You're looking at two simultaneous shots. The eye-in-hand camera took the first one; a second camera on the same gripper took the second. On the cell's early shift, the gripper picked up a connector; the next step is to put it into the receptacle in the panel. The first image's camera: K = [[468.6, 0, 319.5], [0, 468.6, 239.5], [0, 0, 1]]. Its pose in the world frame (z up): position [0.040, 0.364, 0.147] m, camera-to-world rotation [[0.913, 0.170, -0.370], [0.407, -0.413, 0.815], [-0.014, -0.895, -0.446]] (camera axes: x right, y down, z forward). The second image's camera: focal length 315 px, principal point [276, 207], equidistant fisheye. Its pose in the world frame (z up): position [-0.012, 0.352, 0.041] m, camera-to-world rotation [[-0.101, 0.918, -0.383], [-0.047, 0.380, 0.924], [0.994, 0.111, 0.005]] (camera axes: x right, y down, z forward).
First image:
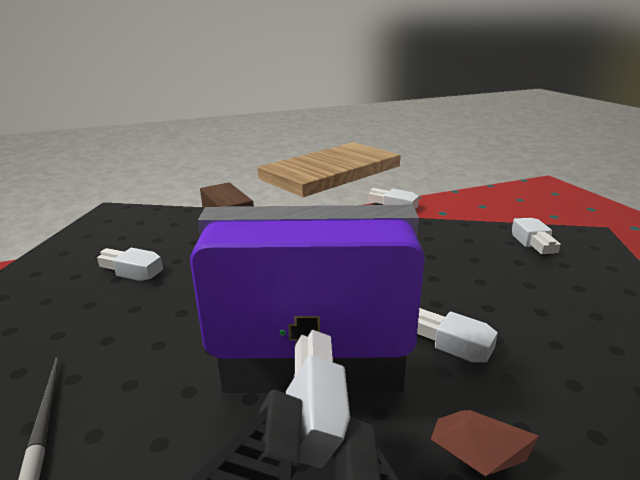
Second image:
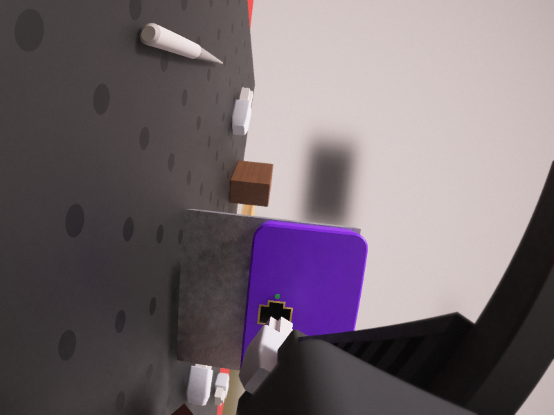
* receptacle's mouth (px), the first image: [307, 332]
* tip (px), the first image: [313, 345]
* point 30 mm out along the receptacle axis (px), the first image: [304, 396]
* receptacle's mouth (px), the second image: [275, 316]
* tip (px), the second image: [278, 330]
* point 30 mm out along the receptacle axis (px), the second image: [274, 348]
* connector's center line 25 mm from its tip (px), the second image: [275, 363]
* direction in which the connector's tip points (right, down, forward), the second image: [0.05, -0.05, 1.00]
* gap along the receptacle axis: 9.1 mm
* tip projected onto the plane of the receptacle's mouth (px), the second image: [278, 321]
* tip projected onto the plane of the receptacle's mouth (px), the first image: [314, 328]
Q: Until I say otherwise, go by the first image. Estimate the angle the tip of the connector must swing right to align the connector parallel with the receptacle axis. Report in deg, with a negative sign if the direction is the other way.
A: +2
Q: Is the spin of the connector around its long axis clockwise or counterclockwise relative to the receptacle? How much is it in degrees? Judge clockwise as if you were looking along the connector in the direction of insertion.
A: clockwise, 27°
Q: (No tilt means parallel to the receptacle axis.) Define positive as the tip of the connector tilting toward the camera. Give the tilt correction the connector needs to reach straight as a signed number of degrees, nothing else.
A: -3
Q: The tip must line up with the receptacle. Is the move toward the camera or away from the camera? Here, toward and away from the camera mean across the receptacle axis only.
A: away
